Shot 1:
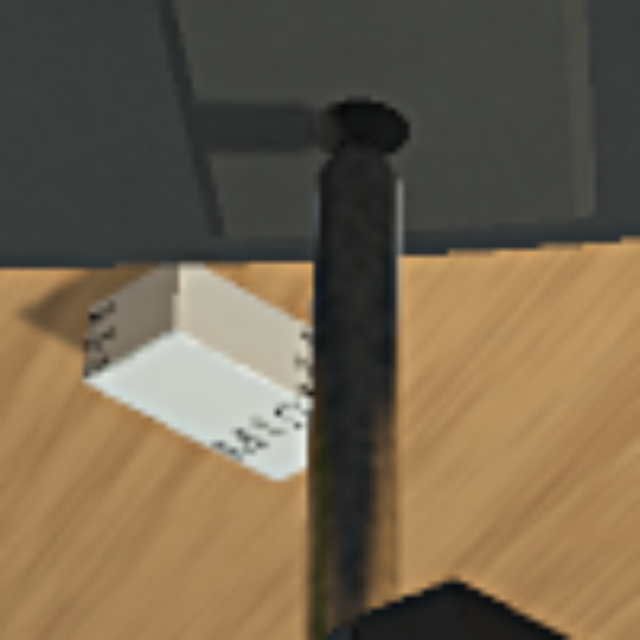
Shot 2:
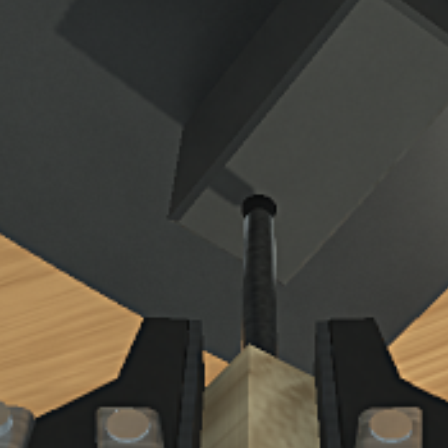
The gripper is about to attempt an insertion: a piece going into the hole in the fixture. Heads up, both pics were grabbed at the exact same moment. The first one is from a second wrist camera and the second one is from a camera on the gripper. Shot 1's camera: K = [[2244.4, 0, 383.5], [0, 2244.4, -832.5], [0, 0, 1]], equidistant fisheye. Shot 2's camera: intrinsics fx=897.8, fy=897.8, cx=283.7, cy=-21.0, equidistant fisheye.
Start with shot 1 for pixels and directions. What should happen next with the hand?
It's lined up and straight, so guide it straight in.
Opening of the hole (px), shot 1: [360, 131]
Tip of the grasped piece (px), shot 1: [357, 147]
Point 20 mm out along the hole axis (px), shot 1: [357, 395]
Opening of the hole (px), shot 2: [258, 209]
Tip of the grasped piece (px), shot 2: [259, 212]
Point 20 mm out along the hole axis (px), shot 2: [258, 279]
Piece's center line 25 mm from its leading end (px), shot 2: [259, 304]
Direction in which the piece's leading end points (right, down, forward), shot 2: [-0.02, -0.31, 0.95]
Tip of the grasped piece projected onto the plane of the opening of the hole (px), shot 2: [259, 207]
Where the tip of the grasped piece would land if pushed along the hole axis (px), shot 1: [357, 128]
